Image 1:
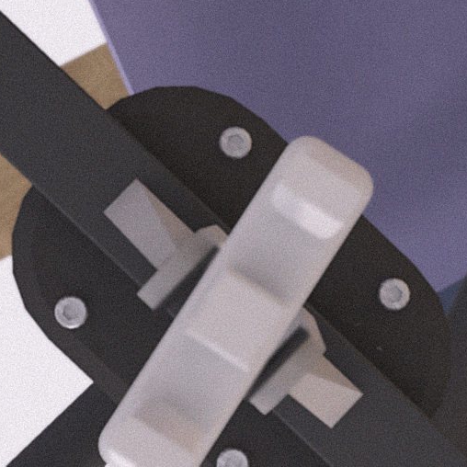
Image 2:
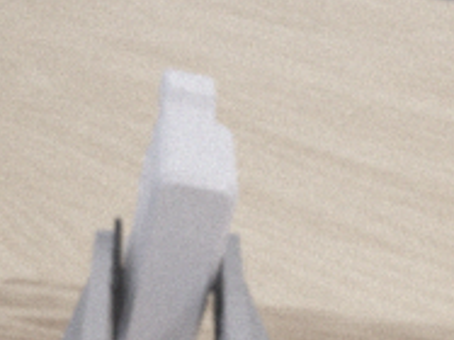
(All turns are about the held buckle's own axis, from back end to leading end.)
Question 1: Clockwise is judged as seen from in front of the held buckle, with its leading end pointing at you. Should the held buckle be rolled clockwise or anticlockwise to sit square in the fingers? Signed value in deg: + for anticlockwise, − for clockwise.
-11
